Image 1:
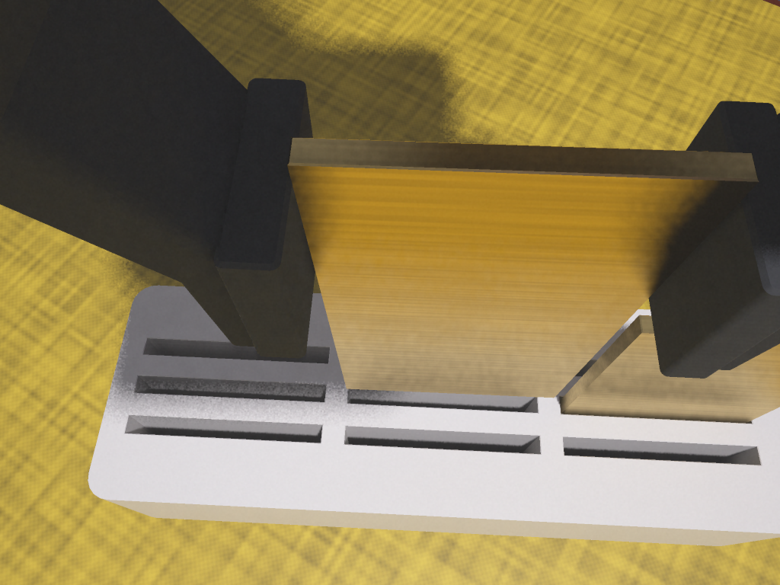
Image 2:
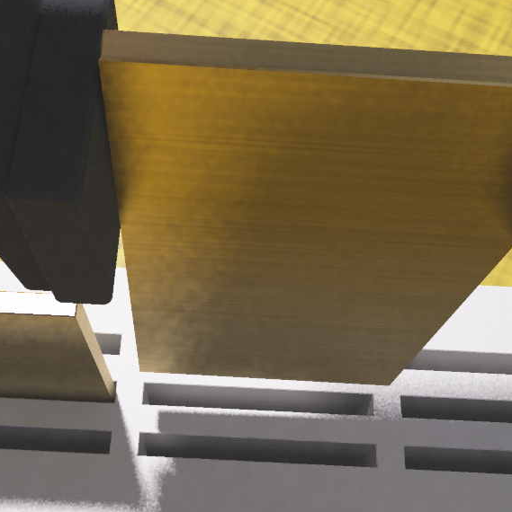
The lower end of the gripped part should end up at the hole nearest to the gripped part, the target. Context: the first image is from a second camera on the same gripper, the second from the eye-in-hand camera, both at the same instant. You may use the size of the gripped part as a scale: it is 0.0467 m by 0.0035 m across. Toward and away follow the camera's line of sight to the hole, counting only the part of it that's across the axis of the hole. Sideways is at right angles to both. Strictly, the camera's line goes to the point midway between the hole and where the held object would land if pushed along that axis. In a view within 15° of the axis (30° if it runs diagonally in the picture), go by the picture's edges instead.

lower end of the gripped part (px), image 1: (449, 386)
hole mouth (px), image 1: (442, 399)
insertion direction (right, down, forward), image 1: [-0.02, 0.44, 0.90]
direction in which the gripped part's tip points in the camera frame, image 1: [0.01, 0.41, 0.91]
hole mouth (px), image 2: (258, 399)
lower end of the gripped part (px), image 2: (264, 370)
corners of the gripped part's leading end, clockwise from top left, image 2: (141, 354), (387, 368), (388, 386), (139, 372)
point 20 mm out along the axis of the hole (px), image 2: (266, 373)
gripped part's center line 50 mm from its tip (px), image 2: (307, 249)
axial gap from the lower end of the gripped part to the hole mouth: 16 mm
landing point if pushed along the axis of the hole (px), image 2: (258, 390)
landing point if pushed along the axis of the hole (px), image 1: (443, 405)
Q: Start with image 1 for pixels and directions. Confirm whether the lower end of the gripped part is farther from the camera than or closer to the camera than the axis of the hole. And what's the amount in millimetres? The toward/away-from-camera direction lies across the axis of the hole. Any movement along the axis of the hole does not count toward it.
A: closer, 2 mm
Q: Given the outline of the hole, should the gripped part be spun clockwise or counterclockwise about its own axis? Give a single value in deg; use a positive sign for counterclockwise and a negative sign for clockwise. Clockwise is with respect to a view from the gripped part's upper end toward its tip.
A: 0
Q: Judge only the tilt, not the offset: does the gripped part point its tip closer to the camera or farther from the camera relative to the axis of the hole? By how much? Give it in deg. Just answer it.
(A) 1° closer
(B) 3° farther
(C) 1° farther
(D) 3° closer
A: B
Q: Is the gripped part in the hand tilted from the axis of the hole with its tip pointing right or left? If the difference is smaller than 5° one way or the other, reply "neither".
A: neither
